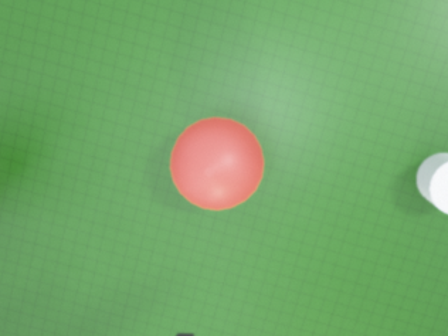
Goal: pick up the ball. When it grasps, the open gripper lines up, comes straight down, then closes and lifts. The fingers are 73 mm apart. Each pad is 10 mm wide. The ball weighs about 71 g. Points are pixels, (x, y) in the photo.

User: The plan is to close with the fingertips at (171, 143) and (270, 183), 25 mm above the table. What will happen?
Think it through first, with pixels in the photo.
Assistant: Way in: clear.
The fingers overlap it by 36 mm from their tips.
Width at the pads: 60 mm
Once gripped, the pads press on it head-on.
Weight: about 71 g
Center of mass: (217, 163), 1 mm horizontally from the middle of where it's gripped
The pads can hold that.
Answer: It's held firmly, and lifts cleanly.
